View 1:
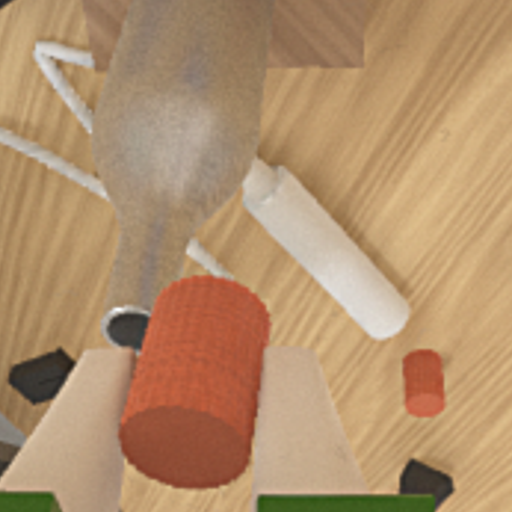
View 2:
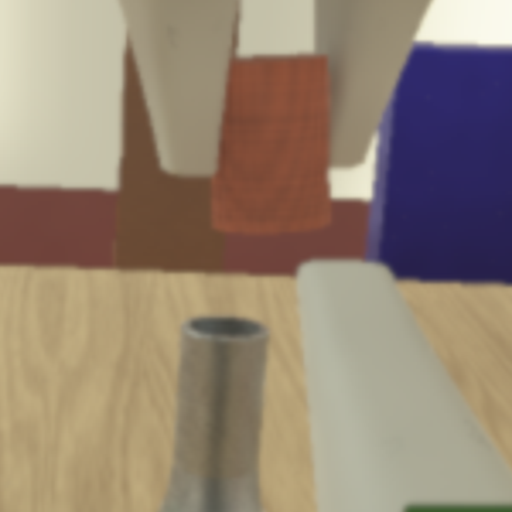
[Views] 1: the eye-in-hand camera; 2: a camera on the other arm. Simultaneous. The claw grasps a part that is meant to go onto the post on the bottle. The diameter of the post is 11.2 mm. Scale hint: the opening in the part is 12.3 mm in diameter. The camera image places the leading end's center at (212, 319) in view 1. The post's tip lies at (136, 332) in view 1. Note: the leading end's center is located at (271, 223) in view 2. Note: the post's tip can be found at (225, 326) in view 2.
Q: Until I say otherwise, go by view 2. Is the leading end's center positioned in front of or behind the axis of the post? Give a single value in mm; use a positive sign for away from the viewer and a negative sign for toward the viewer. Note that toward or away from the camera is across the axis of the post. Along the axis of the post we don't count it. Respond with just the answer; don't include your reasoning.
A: 18.9

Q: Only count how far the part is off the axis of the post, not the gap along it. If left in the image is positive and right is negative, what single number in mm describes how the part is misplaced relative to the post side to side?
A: -5.1 mm

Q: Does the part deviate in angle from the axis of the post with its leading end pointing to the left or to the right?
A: right

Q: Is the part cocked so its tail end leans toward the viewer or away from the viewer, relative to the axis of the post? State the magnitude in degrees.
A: away, 2.7°

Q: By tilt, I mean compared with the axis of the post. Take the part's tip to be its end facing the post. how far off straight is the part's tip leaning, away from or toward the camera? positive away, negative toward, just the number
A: -2.7°
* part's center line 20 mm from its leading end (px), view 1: (186, 436)
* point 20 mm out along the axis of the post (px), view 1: (117, 442)
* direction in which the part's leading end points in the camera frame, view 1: [0.06, -0.75, 0.66]
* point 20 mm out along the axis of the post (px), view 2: (235, 170)
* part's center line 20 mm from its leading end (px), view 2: (267, 74)
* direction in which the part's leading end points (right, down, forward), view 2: [0.06, 0.97, 0.24]
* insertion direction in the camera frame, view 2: [-0.04, 0.95, 0.30]
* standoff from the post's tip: 9.6 mm
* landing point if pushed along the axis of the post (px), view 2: (266, 291)
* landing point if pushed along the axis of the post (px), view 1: (218, 268)

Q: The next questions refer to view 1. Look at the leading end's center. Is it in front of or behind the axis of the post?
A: in front

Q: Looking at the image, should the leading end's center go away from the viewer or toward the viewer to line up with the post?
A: away
